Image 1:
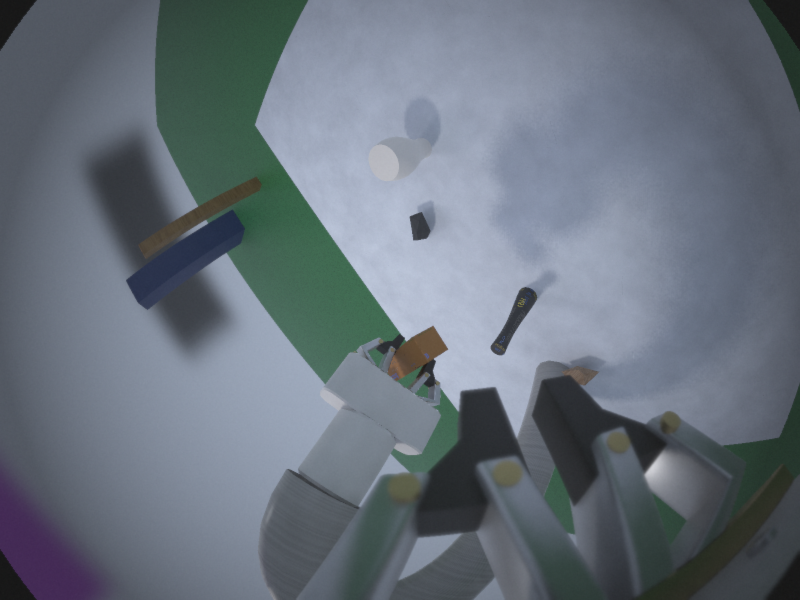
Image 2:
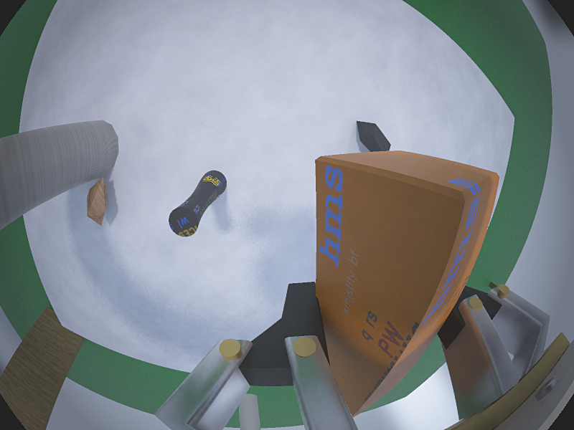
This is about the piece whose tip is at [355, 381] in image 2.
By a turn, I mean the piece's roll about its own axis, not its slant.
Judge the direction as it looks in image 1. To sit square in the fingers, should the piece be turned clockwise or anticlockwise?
anticlockwise
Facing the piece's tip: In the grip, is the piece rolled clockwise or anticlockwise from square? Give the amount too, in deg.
clockwise, 25 deg
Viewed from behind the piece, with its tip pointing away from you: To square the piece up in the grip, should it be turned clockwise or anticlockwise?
clockwise
